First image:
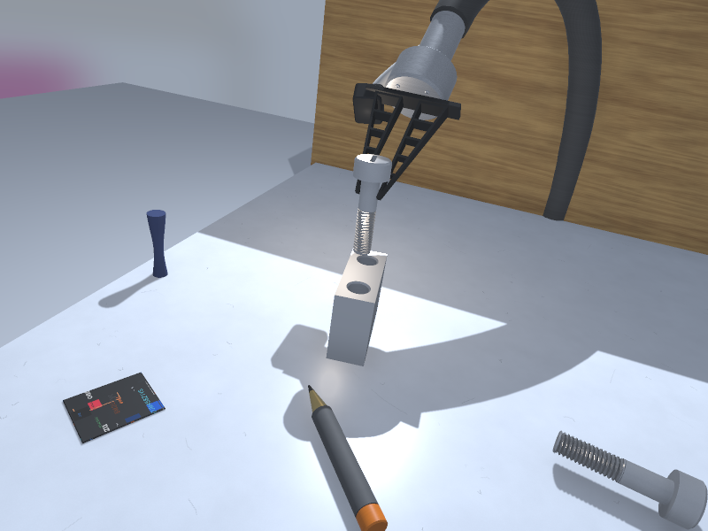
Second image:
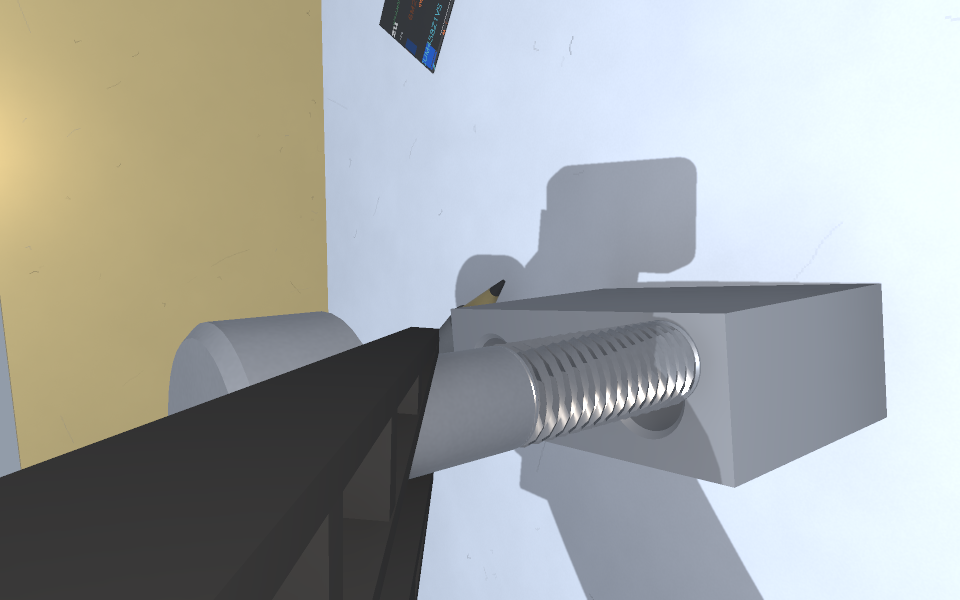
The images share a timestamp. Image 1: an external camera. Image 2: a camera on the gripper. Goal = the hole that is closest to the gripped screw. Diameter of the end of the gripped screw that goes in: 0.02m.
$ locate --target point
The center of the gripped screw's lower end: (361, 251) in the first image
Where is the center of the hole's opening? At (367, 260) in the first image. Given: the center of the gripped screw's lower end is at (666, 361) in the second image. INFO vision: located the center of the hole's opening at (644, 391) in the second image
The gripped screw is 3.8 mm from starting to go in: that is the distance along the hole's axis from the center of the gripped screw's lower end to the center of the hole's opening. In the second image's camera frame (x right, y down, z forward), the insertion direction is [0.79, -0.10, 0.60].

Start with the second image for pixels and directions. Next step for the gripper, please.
Tilt the gripped screw's tail end 2 degrees farther from the camera, pivoting on its tip. Move the gripped screw 5.3 mm down in the image and 12.3 mm farther from the camera. Then slide it straight in.

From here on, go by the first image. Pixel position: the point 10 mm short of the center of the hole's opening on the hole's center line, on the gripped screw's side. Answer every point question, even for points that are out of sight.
(368, 251)

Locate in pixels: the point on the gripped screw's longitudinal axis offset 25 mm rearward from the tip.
(364, 230)

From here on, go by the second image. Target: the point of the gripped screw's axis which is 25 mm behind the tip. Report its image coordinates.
(592, 377)

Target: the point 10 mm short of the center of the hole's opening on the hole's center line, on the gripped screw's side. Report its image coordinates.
(616, 398)

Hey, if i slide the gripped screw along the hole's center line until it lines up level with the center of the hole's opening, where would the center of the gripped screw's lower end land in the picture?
(676, 359)

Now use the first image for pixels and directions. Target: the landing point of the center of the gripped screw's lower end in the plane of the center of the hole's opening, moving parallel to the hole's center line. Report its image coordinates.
(361, 254)
